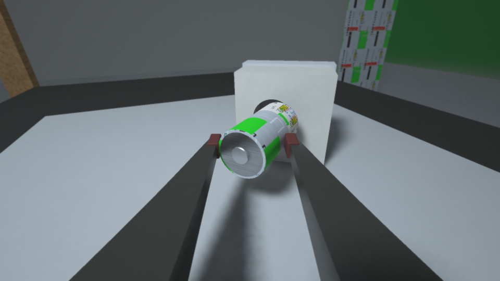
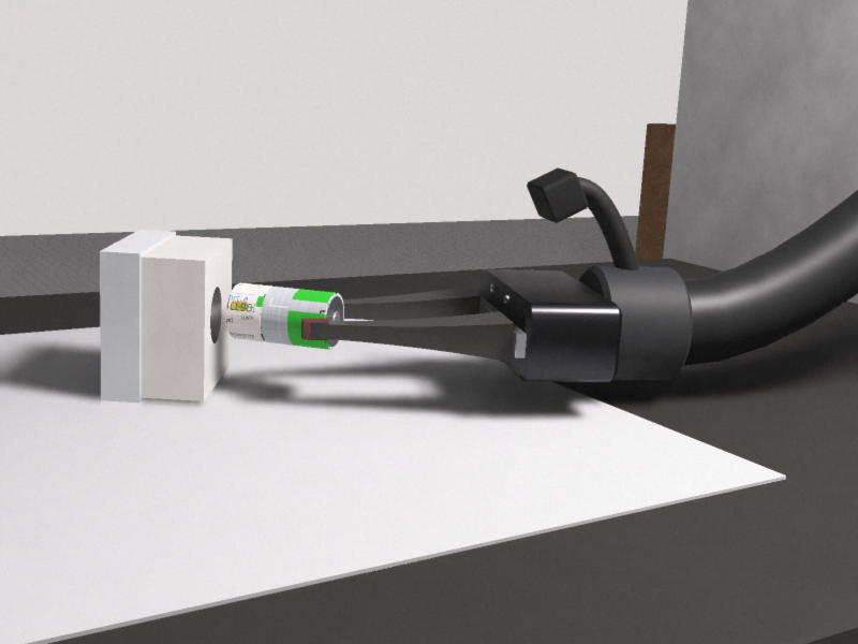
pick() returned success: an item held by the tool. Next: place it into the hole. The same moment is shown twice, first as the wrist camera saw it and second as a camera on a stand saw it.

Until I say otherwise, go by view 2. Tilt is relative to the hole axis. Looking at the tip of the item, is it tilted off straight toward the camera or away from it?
Away
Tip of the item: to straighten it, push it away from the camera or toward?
Toward
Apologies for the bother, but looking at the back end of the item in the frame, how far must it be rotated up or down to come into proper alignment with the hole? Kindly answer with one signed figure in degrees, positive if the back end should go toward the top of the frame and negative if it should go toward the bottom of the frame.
+3°
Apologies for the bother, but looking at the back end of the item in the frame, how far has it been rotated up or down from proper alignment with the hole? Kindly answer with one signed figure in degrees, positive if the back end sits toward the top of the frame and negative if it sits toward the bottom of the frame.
-3°
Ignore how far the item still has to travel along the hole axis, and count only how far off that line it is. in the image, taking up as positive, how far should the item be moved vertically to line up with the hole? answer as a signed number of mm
-3.2 mm
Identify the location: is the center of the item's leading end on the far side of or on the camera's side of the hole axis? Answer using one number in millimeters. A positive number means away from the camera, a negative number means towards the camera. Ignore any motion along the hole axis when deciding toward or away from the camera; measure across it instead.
6.5
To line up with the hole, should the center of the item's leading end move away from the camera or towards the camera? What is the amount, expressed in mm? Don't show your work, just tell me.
Towards, 6.5 mm
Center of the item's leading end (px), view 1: (278, 121)
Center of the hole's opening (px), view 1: (272, 118)
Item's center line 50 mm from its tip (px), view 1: (249, 147)
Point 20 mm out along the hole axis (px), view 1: (268, 127)
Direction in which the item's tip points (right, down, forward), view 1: [0.48, -0.39, 0.79]
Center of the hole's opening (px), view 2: (216, 315)
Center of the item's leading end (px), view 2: (238, 310)
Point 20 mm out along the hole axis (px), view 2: (250, 316)
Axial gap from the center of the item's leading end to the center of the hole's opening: 11.6 mm
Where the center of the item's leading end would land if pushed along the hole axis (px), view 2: (218, 309)
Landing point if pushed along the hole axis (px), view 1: (280, 116)
